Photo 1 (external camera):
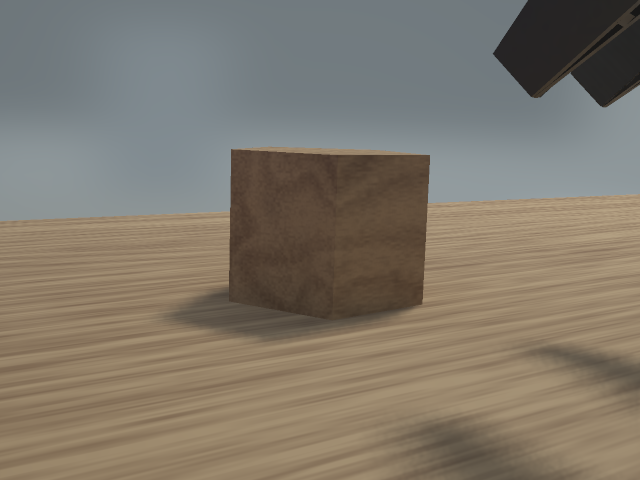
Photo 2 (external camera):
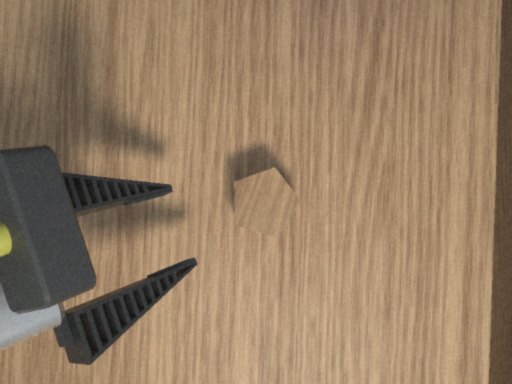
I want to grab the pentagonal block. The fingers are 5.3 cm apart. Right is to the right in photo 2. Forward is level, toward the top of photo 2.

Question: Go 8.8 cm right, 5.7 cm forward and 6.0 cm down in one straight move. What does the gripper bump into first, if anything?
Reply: The pentagonal block
